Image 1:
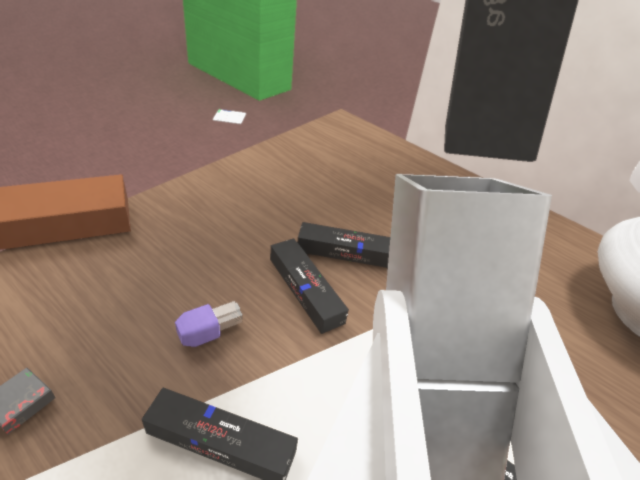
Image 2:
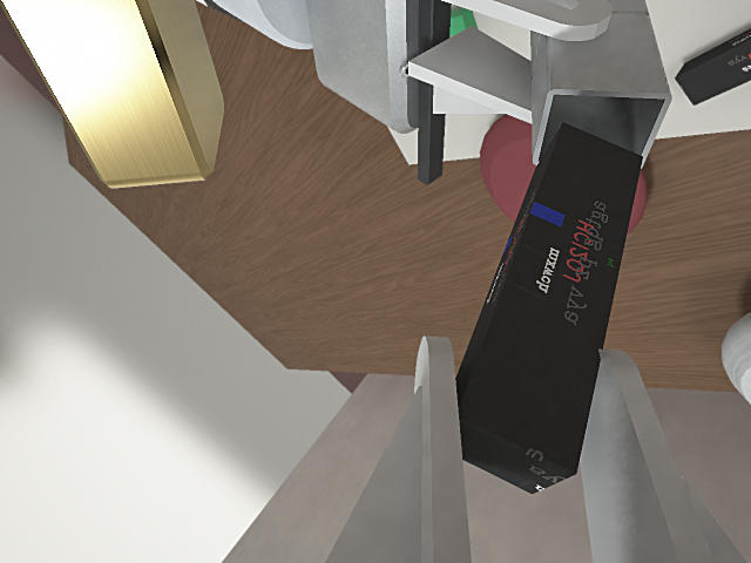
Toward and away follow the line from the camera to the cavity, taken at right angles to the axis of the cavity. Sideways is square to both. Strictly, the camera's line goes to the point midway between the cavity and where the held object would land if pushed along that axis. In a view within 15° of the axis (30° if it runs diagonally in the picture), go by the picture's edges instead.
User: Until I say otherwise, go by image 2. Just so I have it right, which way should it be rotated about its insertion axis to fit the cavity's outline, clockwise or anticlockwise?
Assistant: Anticlockwise
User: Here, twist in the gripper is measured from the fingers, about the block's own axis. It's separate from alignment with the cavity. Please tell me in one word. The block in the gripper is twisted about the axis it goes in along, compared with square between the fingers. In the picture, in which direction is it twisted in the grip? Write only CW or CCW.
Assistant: CW
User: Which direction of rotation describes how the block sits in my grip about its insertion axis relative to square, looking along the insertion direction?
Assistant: Clockwise
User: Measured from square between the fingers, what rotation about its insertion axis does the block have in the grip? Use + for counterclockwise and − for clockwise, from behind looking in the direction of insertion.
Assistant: -6°
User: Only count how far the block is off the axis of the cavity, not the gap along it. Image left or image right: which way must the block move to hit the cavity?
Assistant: Image right
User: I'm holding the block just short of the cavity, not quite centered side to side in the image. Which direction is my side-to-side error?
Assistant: Leftward.
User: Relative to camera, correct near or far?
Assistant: Near
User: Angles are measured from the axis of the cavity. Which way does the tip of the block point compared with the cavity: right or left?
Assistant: Right
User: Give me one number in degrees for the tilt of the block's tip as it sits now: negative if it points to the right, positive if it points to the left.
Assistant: -13°
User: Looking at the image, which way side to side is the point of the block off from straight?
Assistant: Right
